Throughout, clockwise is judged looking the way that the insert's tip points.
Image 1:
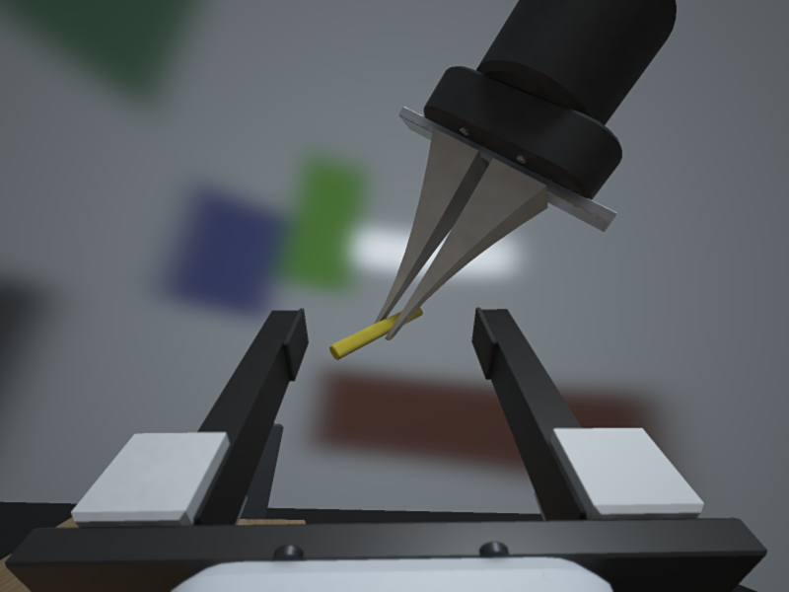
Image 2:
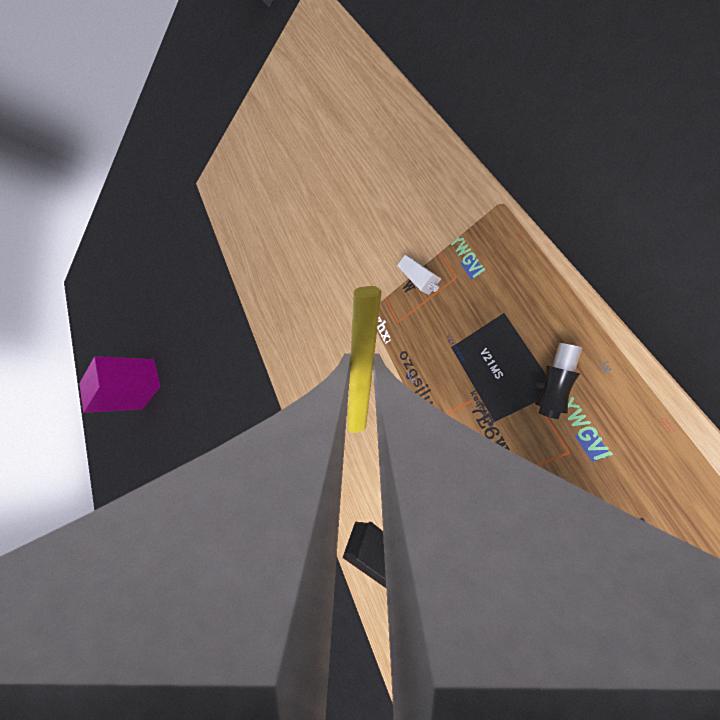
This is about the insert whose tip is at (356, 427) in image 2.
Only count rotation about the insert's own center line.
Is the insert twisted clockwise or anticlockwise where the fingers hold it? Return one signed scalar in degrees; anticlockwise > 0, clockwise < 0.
18

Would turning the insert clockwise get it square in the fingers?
Yes
